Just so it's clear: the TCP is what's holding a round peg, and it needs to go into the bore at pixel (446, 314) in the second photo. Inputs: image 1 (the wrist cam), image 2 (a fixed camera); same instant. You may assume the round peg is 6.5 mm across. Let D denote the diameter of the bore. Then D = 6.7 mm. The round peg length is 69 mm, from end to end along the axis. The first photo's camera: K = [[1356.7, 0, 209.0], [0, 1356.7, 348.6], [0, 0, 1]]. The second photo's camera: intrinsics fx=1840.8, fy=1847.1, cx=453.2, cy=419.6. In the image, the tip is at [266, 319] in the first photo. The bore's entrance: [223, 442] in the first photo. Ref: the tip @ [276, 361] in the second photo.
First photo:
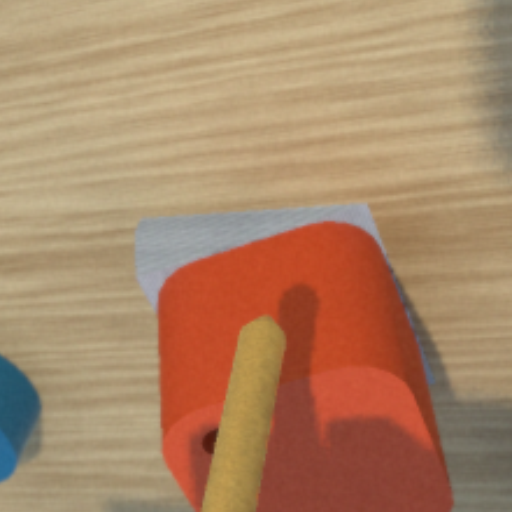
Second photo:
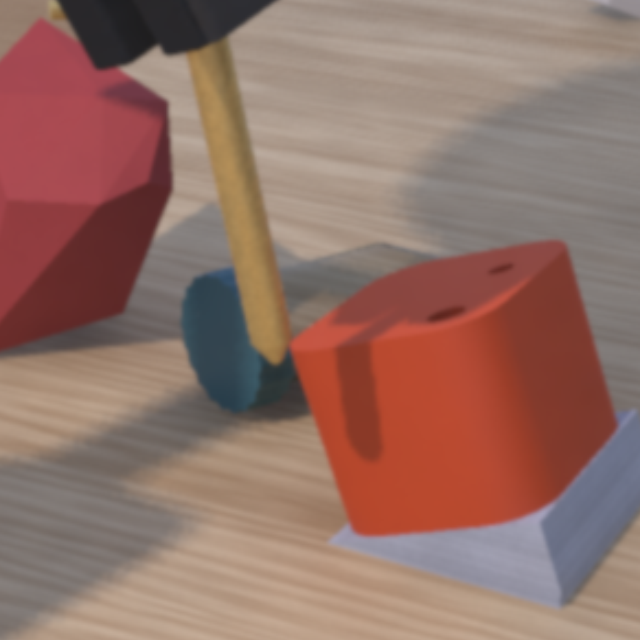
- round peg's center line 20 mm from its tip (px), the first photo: [246, 422]
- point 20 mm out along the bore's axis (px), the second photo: [410, 198]
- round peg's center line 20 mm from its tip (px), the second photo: [250, 242]
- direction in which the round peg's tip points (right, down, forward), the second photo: [0.15, 0.88, 0.45]
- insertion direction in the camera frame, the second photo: [0.29, 0.91, 0.29]
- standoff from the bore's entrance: 0.45 cm
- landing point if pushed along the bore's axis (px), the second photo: [285, 387]
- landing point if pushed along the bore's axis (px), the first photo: [263, 298]
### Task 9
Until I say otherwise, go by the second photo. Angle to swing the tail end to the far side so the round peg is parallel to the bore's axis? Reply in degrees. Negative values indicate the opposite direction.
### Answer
10
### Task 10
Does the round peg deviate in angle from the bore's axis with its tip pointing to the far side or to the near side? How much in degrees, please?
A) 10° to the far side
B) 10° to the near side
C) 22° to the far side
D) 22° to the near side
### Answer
A
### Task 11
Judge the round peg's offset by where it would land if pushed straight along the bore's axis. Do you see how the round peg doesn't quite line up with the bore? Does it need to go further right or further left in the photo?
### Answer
It needs to go further right.
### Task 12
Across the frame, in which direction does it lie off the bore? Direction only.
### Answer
left
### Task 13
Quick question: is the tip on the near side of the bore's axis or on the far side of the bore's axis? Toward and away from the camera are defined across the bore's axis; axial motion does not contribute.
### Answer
near side
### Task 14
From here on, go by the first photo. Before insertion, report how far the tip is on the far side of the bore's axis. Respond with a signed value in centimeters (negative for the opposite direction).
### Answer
-2.99
